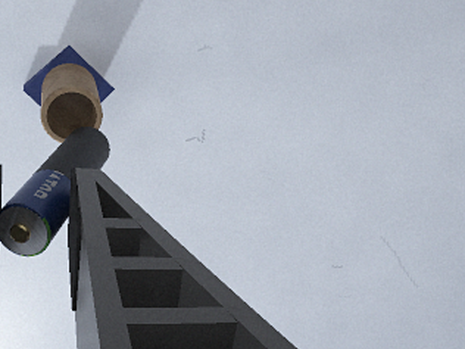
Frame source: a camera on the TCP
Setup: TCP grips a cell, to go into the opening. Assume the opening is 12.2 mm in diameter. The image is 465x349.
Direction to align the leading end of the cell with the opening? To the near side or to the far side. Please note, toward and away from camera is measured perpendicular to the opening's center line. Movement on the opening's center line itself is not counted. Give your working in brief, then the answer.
Leading end at [88, 147], opening at [71, 116]
Gap along the axis ≈ 8.8 mm
Pushed straight in, it lands at [86, 134]
Its miss has a component of 20.1 px to the far side
Scale that way ≈ 3.87 px/mm
Offset = 20.1 / 3.87 = 5.2 mm
Answer: near side
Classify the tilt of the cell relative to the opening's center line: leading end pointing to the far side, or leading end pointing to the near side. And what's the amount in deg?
far side, 3°
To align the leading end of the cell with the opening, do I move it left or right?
left
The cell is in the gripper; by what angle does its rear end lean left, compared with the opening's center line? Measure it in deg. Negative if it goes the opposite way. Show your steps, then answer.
Leading end at [88, 147]
30 mm back along its center line: [47, 199]
If it were straight, that would be at [97, 202]
The difference has a component of 49.3 px left
At about 5.23 px/mm, that's 49.3 / 5.23 = 9.4 mm
Its rear end leans asin(9.4 / 30) = 18° that way, so its leading end points right
Answer: 18
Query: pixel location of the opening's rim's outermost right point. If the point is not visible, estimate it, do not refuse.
[96, 113]
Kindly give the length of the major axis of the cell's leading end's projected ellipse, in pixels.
43 px
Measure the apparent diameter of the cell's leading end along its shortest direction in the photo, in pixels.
39 px
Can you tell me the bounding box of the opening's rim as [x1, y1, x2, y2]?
[46, 92, 96, 139]
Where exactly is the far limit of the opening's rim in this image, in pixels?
[74, 139]
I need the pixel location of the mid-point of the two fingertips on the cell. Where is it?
[35, 200]
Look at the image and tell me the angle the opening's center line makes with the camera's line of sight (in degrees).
18°
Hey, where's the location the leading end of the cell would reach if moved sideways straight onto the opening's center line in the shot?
[72, 128]
